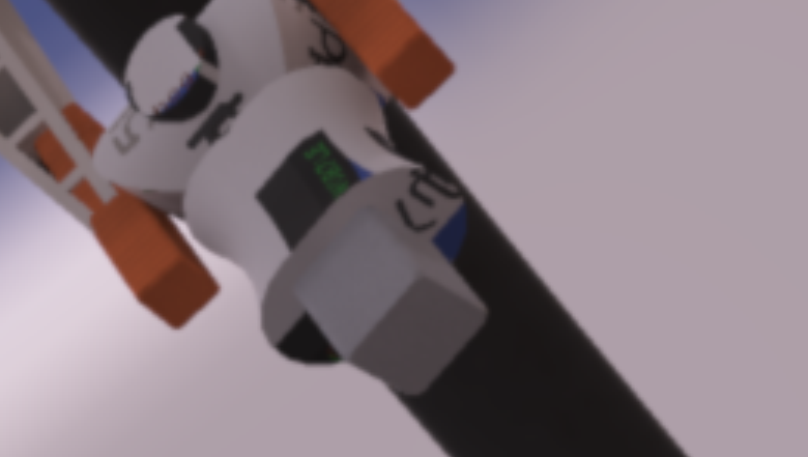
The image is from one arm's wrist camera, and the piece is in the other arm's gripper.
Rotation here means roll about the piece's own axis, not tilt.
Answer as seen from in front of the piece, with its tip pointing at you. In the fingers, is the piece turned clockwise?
no

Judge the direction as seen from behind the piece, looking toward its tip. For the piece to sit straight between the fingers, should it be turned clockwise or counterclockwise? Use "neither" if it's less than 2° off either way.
counterclockwise
